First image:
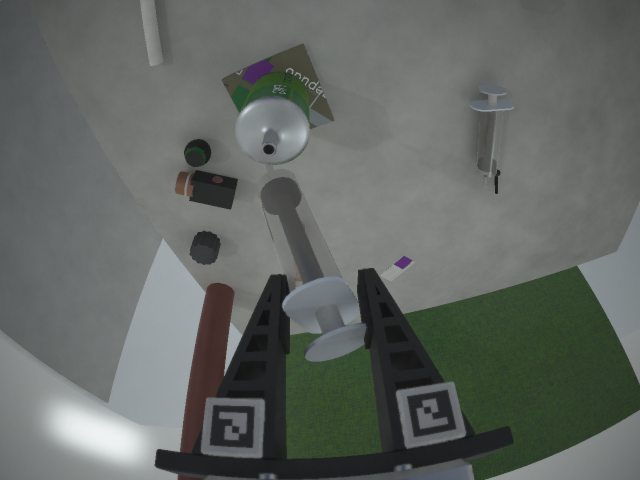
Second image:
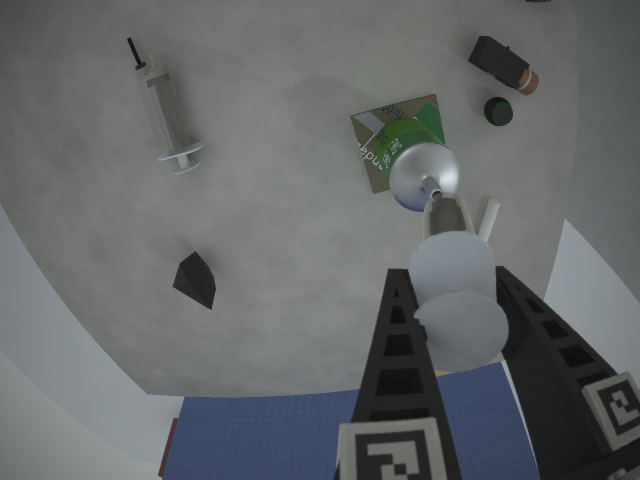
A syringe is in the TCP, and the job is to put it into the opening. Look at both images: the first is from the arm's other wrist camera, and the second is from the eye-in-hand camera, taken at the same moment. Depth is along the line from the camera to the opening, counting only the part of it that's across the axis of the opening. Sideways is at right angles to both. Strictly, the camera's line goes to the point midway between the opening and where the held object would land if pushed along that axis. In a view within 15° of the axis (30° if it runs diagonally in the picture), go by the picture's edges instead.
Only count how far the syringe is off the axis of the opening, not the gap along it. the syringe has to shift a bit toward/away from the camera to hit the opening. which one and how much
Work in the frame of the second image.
away, 2.8 mm
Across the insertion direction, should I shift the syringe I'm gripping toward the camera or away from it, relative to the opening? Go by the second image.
I should shift it away from the camera.
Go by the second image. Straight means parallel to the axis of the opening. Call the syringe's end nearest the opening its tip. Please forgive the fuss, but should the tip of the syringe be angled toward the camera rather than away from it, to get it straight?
Yes
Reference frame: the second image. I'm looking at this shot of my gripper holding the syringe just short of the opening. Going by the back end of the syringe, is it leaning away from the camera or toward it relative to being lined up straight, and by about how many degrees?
Toward the camera, 16.6°
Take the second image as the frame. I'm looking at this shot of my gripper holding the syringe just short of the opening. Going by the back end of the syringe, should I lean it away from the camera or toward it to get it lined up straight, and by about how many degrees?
Away from the camera, 16.6°
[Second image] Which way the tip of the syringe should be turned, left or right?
It should be turned to the left.
